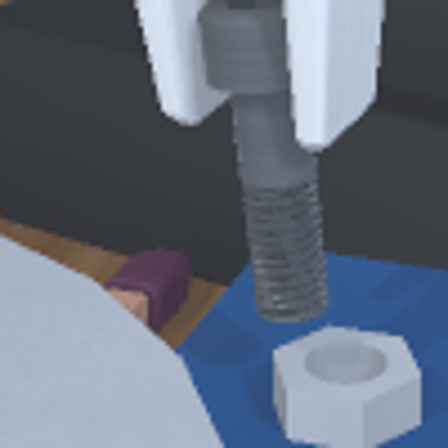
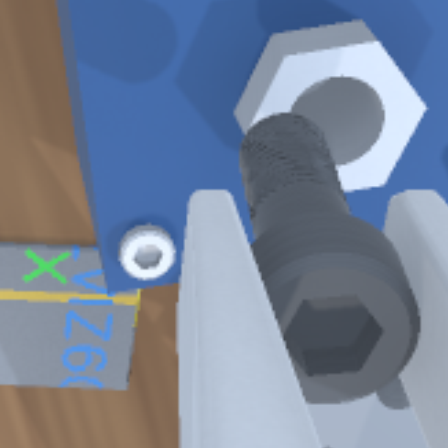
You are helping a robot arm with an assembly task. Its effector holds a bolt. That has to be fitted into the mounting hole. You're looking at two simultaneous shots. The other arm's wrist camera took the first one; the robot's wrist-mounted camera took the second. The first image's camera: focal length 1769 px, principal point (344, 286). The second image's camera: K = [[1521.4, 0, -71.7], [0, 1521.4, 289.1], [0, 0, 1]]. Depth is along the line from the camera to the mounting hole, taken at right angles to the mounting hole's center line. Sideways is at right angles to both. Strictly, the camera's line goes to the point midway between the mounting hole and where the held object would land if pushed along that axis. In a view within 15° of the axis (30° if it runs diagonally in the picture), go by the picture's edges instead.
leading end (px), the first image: (293, 308)
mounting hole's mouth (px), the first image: (346, 362)
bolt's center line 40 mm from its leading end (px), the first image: (260, 14)
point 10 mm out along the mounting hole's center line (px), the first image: (346, 295)
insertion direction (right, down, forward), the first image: [0.00, 0.89, 0.46]
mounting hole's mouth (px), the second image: (335, 122)
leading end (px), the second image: (282, 152)
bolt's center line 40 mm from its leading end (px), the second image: (328, 326)
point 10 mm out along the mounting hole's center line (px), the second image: (357, 156)
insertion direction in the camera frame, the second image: [0.00, -0.47, 0.88]
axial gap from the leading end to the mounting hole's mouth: 6.7 mm
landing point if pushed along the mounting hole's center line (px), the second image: (270, 129)
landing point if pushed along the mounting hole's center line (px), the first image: (293, 352)
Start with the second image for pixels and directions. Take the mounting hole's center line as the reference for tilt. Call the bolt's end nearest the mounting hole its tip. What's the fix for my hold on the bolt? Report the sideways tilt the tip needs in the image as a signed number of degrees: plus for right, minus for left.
-4.8°
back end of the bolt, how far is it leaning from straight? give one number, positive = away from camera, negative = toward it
-3.3°
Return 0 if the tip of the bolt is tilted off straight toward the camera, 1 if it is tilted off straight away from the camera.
1
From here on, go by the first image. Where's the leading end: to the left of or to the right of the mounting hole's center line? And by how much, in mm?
left, 6.9 mm
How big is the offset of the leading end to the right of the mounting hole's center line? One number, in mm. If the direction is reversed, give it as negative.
-6.9
